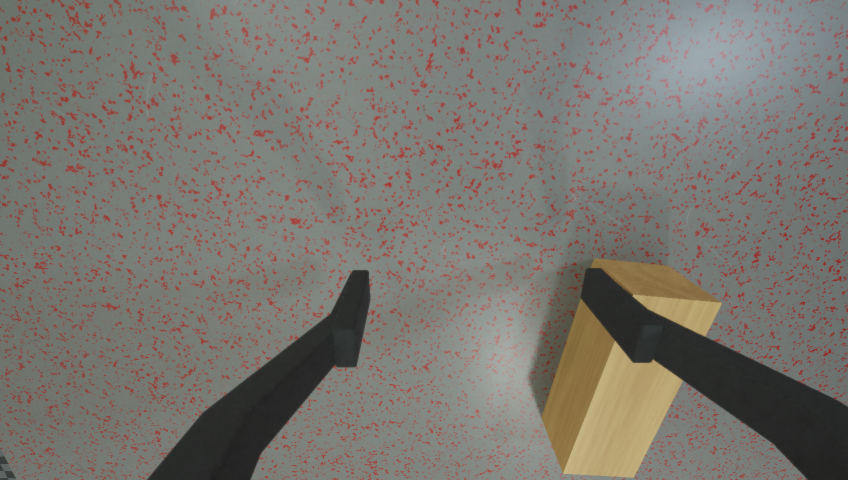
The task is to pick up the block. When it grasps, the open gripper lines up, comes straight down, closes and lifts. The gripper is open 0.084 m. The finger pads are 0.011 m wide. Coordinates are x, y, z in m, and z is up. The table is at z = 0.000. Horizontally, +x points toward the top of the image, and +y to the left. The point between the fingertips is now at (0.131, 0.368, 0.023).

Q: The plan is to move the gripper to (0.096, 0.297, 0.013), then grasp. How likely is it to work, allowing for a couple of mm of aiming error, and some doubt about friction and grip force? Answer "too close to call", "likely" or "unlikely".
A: likely
